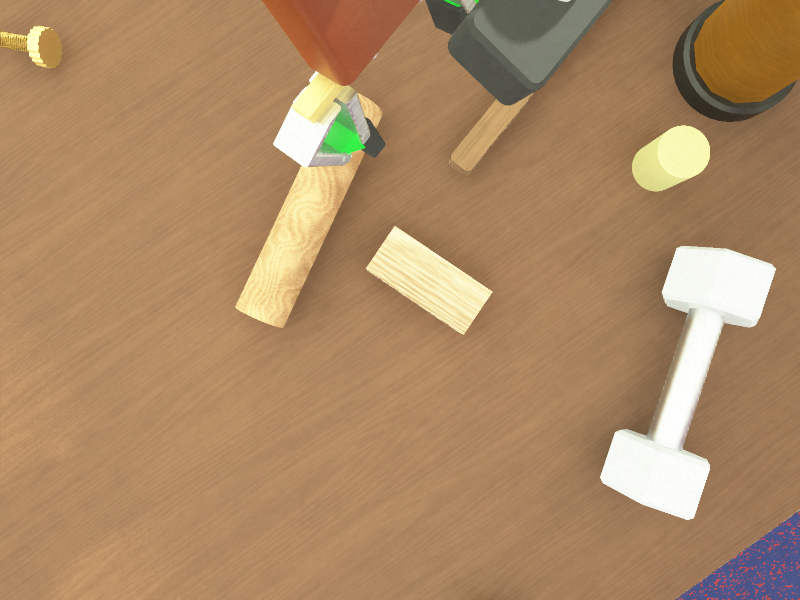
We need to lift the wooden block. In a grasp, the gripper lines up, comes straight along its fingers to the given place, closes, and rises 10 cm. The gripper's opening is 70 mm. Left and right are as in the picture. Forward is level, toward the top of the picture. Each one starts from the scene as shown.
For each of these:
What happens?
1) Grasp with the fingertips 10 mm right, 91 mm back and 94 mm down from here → The fingers miss it, and close on air.
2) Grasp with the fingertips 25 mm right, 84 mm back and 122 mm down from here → A finger hits the wooden block on the way in.
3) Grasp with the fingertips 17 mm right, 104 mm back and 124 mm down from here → It's held firmly, and lifts cleanly.
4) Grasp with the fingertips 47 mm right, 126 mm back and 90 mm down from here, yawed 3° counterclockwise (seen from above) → The fingers miss it, and close on air.
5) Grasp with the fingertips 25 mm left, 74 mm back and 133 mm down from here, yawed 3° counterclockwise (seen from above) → A finger hits the wooden rod on the way in.
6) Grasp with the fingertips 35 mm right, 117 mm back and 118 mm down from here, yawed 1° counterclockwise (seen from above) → It's held firmly, and lifts cleanly.
